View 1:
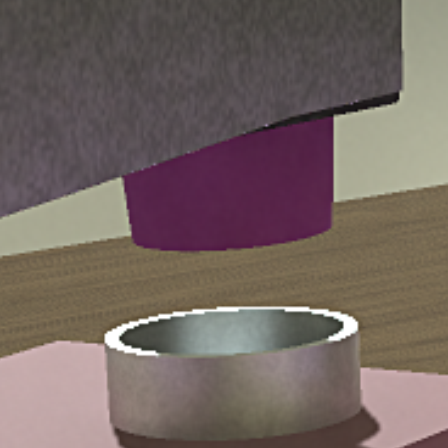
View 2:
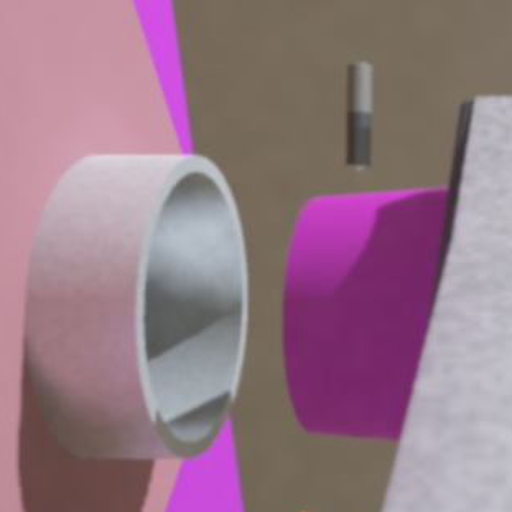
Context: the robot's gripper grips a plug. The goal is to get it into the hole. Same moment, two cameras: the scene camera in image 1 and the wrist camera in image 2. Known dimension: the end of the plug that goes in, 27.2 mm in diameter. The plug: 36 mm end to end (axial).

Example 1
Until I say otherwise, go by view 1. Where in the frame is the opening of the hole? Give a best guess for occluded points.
[231, 331]
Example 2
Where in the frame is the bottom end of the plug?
[232, 232]
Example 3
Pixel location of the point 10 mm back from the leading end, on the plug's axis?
[226, 150]
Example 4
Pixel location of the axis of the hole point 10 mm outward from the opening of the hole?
[226, 250]
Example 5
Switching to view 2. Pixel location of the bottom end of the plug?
[318, 314]
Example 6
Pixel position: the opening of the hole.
[199, 306]
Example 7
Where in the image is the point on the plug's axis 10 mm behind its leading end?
[413, 315]
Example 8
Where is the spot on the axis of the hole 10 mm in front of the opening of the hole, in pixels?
[294, 306]
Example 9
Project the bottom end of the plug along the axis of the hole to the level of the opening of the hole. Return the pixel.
[201, 314]
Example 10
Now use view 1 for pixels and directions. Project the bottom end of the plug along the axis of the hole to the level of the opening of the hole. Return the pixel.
[237, 332]
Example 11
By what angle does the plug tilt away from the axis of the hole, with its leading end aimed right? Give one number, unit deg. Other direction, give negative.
1
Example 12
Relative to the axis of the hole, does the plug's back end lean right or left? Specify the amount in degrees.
1° left
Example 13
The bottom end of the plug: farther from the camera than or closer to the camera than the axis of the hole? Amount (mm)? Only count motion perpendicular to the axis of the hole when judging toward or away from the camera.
0.8 mm closer
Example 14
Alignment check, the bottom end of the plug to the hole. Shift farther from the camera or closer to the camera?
farther
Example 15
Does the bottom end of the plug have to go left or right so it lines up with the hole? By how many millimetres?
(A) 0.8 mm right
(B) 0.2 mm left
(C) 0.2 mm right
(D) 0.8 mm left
D
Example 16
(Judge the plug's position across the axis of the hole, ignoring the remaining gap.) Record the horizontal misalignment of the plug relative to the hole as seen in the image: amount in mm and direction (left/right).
0.8 mm right
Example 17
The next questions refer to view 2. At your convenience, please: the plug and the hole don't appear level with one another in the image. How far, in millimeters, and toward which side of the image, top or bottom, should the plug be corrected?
Toward the top, 0.9 mm
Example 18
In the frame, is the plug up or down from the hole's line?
It's down from the line in the frame.
